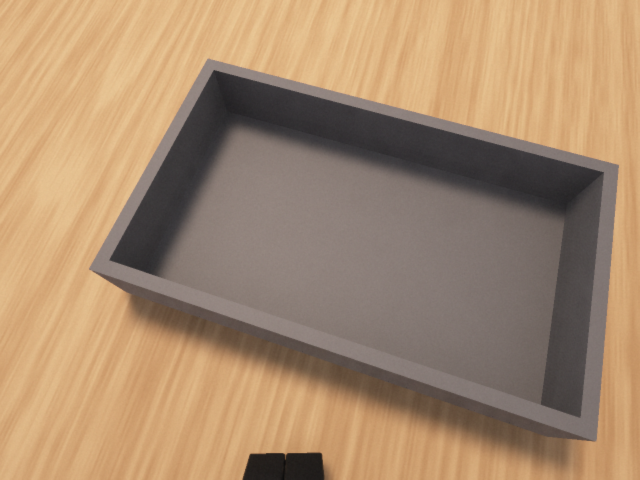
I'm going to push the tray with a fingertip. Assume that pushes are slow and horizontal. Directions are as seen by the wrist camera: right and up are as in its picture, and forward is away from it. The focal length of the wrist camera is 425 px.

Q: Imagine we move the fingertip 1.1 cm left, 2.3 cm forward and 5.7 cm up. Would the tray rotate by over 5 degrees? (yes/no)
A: yes

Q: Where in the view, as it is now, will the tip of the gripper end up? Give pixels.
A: (259, 254)

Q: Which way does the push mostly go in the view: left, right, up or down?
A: up

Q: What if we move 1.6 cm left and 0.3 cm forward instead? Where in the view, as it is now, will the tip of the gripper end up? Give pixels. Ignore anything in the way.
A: (227, 465)

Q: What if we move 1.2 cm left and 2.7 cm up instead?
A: (240, 371)
